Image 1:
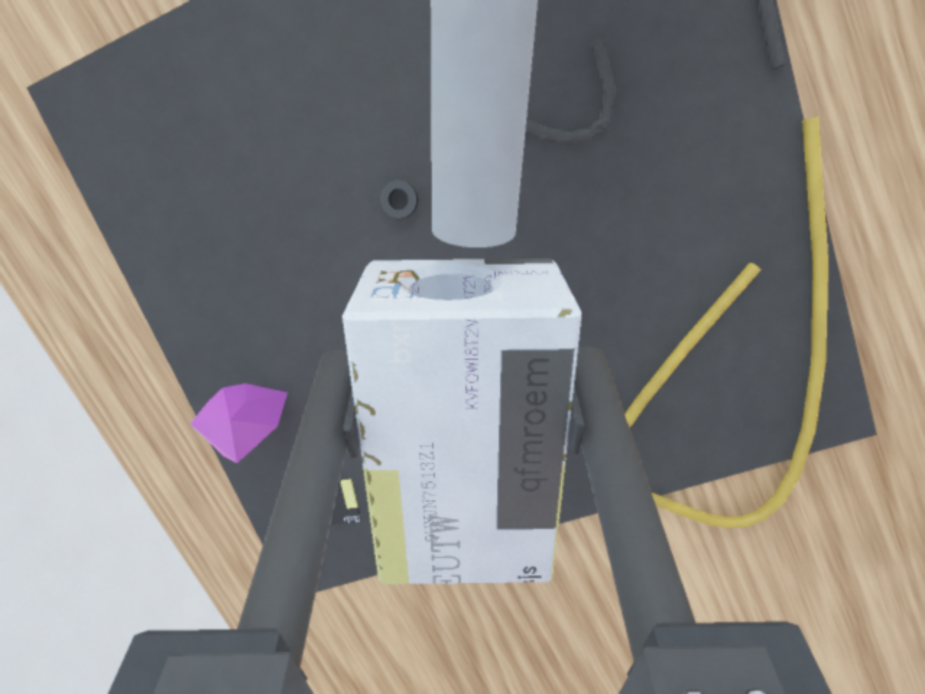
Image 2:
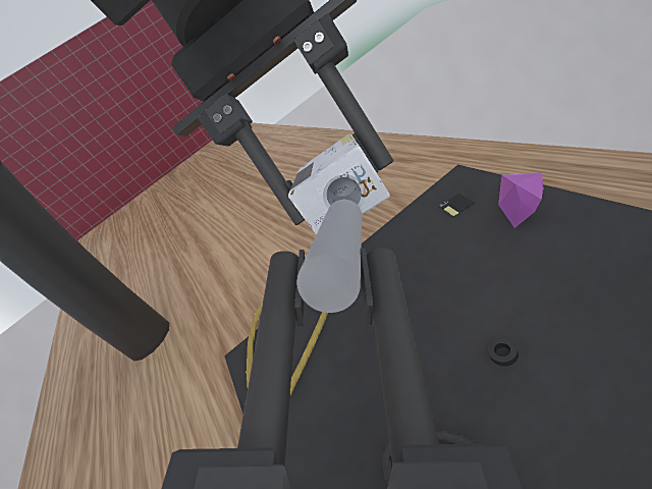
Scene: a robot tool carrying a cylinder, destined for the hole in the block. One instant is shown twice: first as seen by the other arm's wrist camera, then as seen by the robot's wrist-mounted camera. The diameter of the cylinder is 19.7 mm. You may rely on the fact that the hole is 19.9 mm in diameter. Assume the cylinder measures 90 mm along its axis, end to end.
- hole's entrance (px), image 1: x=450, y=280
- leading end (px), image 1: x=473, y=230
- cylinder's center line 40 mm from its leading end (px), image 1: x=482, y=30
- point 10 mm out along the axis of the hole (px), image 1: x=449, y=237
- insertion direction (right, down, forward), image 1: [0.01, 0.88, 0.47]
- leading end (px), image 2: x=344, y=217
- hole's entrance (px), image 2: x=344, y=195
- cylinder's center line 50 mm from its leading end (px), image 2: x=337, y=244
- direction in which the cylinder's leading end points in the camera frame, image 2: [0.10, -0.30, 0.95]
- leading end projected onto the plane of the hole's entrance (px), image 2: x=343, y=212
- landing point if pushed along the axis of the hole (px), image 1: x=473, y=268
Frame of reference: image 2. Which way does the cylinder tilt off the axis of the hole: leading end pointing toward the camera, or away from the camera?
away
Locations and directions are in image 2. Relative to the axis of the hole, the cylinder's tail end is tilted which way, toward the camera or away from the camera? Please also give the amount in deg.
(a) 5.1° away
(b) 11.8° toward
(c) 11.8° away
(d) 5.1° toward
d
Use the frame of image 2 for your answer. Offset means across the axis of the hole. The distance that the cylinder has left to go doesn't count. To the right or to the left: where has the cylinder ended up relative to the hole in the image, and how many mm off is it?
To the left, 2 mm
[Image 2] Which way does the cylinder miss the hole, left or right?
left
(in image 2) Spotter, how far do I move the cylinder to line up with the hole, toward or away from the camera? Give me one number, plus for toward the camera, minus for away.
+10 mm
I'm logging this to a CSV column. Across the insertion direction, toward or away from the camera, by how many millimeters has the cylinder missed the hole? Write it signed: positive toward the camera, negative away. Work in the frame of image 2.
-10
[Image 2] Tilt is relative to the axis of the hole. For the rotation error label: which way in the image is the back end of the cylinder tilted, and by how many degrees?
Left, 4.9°
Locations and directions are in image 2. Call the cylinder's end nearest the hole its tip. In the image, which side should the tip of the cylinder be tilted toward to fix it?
Left
